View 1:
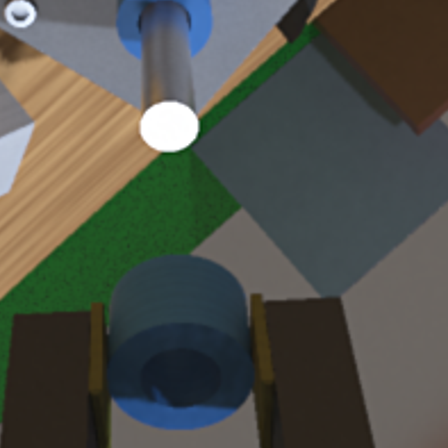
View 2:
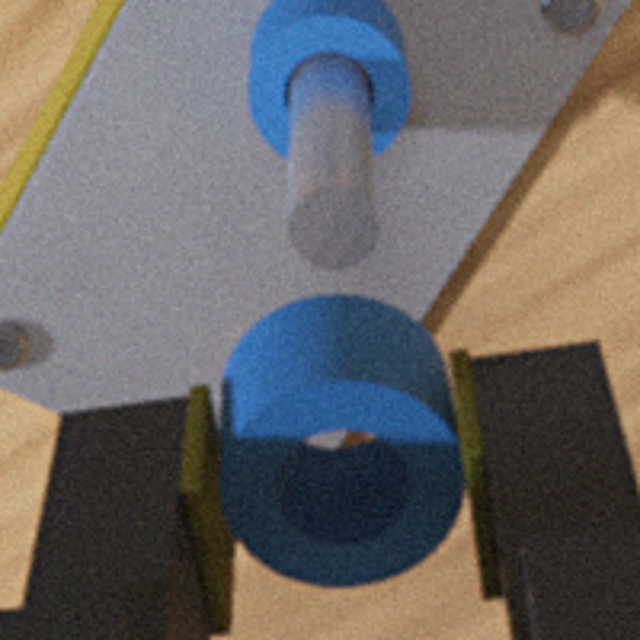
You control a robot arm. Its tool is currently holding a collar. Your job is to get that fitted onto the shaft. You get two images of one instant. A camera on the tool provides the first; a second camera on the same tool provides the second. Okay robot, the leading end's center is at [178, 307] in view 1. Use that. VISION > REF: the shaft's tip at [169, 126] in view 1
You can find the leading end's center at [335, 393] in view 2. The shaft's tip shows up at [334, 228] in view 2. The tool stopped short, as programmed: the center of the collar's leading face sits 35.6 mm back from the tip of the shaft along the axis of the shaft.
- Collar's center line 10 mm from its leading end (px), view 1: [180, 364]
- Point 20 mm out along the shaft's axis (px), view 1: [173, 209]
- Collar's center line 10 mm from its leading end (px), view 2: [341, 469]
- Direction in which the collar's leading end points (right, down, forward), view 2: [-0.07, -0.54, 0.84]
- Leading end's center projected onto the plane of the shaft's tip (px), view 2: [329, 197]
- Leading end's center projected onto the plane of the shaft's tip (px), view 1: [169, 144]

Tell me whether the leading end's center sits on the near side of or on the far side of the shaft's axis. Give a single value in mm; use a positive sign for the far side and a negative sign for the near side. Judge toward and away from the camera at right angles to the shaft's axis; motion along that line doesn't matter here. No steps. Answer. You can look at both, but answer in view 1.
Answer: 3

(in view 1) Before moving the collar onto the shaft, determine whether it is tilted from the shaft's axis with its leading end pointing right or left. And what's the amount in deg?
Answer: 1° right

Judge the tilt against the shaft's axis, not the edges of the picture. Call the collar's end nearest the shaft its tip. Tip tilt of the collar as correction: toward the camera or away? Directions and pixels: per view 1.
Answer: As correction, the tip should be tilted 2° toward the camera.

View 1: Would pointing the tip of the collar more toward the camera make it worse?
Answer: No

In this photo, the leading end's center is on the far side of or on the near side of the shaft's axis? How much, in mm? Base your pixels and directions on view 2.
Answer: 3 mm to the near side

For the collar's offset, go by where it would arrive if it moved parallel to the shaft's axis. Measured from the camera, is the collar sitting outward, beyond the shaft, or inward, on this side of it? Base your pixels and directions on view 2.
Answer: Inward
